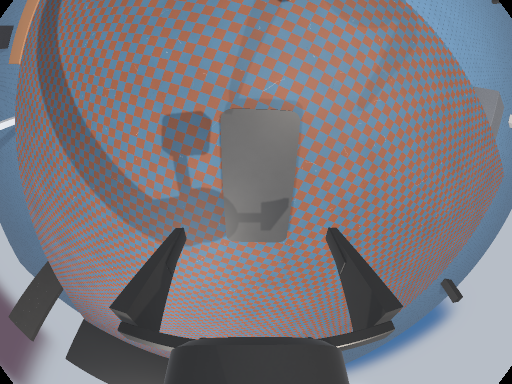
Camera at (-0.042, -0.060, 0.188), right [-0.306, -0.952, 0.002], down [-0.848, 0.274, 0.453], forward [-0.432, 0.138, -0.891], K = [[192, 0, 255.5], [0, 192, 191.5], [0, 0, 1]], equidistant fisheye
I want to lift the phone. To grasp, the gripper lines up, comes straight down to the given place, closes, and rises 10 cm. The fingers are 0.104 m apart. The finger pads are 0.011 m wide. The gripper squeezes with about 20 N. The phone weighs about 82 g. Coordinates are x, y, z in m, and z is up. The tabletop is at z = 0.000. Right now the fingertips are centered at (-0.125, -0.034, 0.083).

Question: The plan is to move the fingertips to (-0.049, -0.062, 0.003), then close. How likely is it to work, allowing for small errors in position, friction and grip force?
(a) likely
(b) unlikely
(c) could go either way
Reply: b

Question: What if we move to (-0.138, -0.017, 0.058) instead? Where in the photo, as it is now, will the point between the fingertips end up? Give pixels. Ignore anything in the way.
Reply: (242, 231)

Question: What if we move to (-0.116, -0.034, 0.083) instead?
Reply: (251, 224)

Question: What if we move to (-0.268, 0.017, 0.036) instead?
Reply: (252, 294)

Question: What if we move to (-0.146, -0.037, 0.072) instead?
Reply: (268, 243)

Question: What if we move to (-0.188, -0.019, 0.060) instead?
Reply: (261, 268)

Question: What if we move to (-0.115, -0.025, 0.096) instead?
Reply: (237, 238)

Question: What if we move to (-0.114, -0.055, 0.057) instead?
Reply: (278, 195)

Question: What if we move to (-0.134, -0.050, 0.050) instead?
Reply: (276, 212)
